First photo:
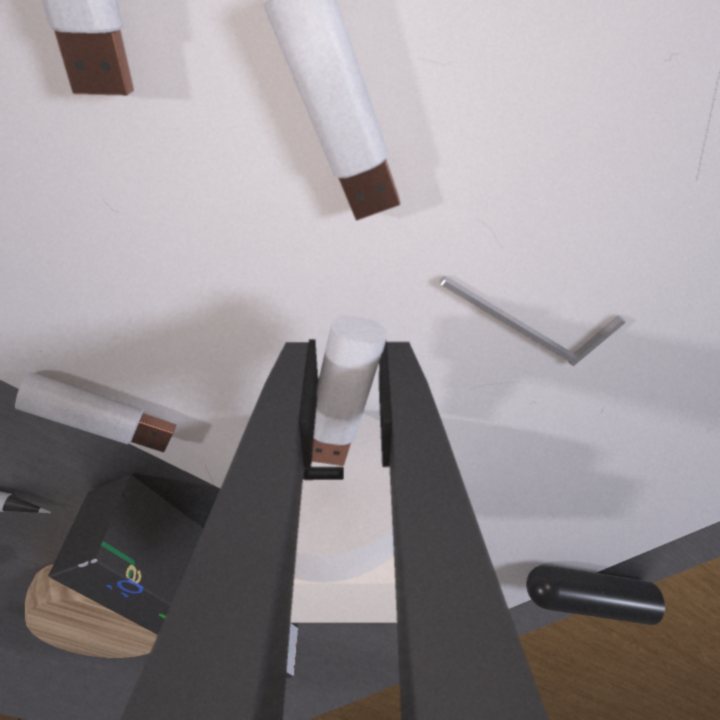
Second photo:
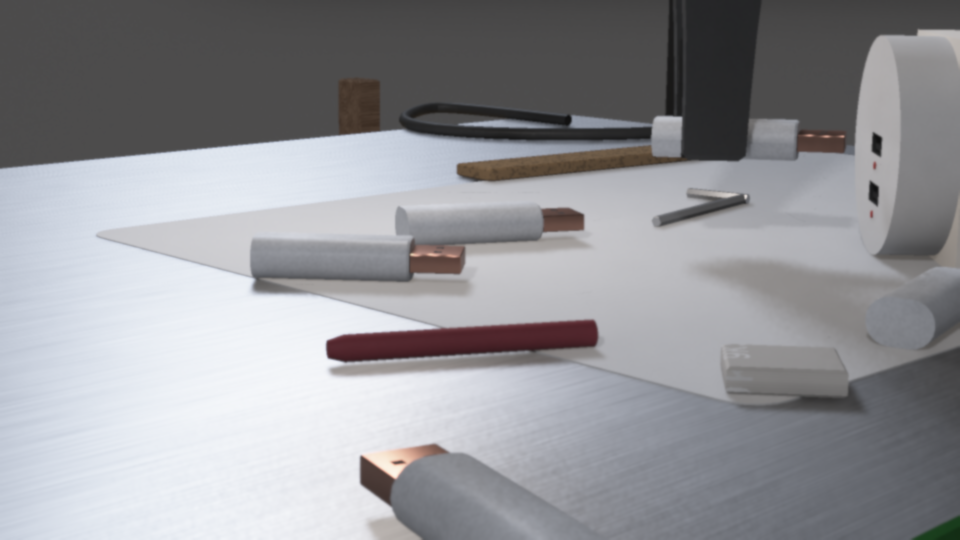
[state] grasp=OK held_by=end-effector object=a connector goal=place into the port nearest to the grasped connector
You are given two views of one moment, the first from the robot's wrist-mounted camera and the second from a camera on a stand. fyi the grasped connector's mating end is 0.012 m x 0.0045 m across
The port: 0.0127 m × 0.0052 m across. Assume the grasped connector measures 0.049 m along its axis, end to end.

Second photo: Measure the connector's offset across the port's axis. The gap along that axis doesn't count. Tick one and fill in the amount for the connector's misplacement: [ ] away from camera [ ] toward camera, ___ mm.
Away from camera, 0.6 mm

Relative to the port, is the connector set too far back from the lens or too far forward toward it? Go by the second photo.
Too far back from the lens, 0.6 mm.

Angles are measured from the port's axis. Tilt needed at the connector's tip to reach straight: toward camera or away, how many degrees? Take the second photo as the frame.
Away, 12°
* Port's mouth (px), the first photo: (323,473)
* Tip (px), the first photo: (324,458)
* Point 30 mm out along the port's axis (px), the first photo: (318,404)
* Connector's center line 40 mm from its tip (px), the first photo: (351,357)
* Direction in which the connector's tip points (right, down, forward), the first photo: [-0.21, 0.76, 0.62]
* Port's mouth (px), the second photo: (876,144)
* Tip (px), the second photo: (845,142)
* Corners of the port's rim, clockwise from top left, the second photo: (872,131), (882,137), (881,157), (871,151)
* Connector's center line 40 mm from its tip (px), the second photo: (689,137)
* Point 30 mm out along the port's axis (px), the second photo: (758,142)
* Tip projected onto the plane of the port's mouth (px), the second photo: (876,142)
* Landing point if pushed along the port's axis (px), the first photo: (325,474)
